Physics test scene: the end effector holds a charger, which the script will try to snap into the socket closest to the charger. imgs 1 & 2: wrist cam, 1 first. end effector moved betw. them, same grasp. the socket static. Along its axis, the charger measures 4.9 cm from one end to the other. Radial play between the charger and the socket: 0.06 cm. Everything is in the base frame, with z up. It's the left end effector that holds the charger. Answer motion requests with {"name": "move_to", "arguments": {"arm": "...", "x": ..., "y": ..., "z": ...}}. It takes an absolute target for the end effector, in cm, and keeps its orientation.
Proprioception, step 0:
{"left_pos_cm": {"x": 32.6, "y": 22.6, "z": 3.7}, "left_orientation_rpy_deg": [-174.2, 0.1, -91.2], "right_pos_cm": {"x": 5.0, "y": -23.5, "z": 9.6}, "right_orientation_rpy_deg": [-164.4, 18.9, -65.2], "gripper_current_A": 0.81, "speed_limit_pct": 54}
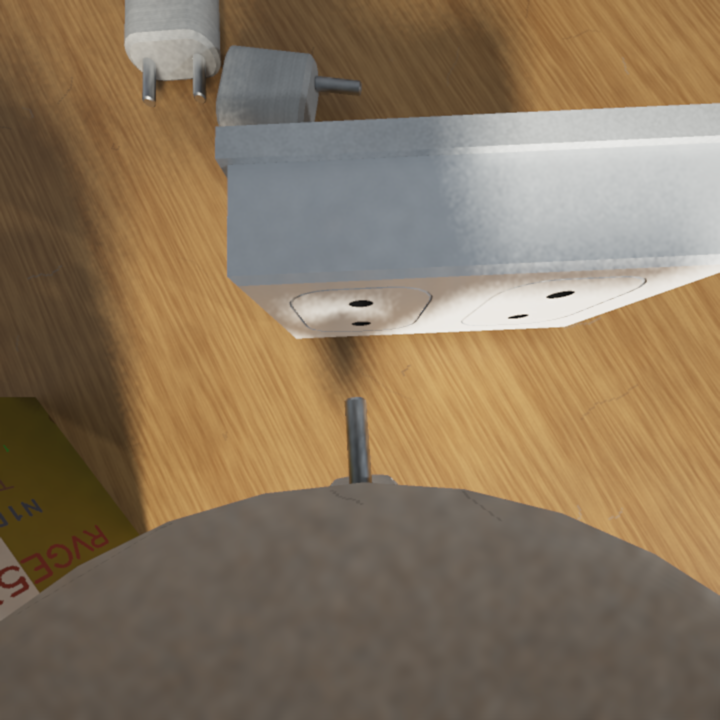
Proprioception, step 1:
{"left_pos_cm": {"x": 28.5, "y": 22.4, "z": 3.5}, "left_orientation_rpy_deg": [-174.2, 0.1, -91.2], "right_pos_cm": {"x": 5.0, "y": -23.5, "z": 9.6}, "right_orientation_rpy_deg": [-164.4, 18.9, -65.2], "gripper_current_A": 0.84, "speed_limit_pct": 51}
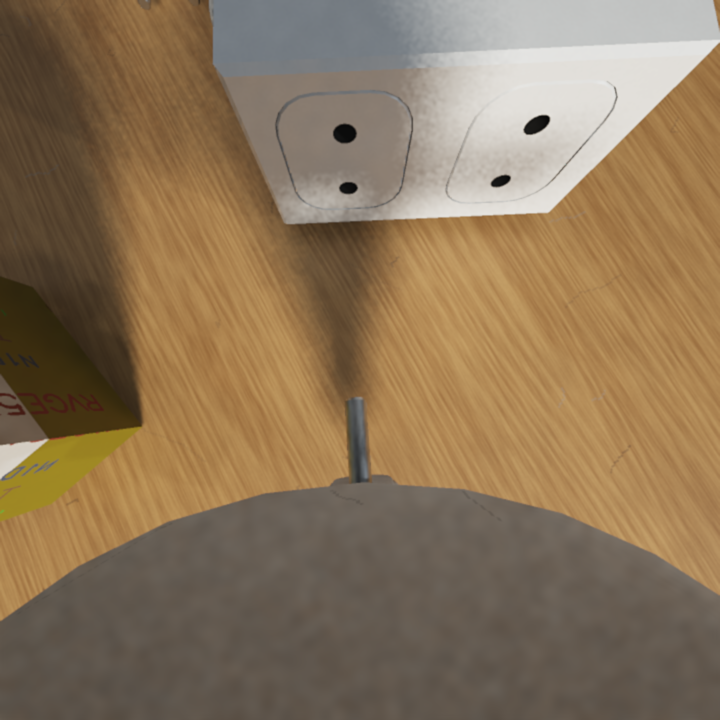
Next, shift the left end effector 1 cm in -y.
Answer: {"name": "move_to", "arguments": {"arm": "left", "x": 28.5, "y": 21.4, "z": 3.5}}
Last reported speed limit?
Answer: 51%
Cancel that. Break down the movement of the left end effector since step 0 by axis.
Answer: {"x": -4.1, "y": -0.2, "z": -0.2}
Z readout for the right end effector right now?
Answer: 9.6 cm
